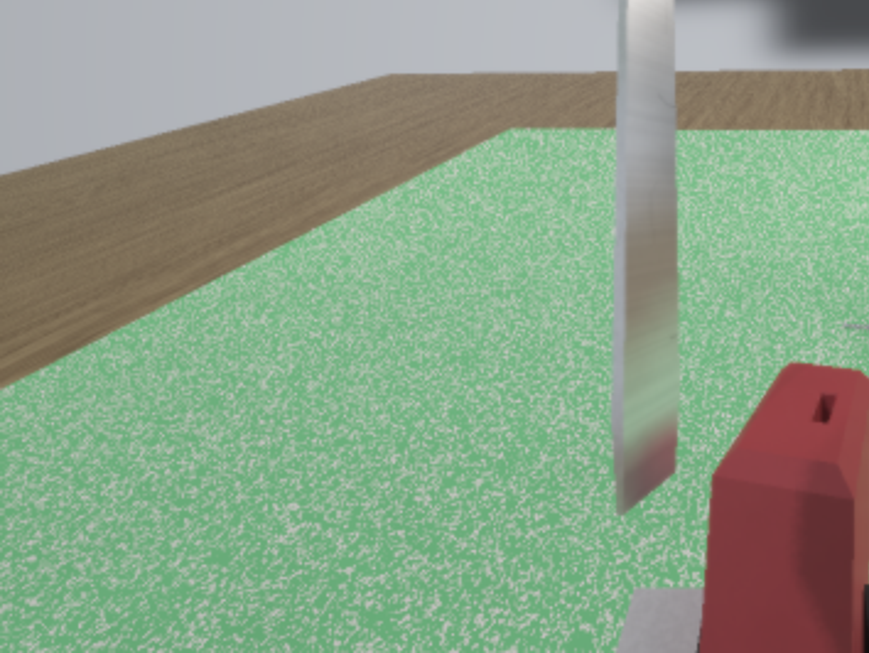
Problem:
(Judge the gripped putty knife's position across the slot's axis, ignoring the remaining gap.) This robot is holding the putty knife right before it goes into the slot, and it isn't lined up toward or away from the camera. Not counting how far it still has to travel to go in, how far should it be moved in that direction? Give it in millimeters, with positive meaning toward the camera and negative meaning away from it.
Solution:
-26.8 mm

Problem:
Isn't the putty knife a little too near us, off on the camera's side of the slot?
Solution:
Yes

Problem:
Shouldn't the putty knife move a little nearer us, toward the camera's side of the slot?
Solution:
No

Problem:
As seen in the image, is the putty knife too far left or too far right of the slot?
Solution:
Too far left

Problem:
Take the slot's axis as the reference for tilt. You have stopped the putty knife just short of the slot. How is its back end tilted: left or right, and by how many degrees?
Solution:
Left, 7°

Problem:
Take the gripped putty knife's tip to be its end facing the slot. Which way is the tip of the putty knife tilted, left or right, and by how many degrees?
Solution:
Right, 7 degrees

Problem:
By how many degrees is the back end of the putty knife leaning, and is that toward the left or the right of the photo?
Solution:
7°, toward the left.

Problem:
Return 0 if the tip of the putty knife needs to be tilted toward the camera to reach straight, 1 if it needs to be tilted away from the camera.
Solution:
1

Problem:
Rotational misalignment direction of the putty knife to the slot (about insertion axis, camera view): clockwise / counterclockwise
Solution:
clockwise

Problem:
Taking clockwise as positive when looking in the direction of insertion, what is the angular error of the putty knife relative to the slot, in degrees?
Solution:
11°

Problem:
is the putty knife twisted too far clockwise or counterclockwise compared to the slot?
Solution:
clockwise
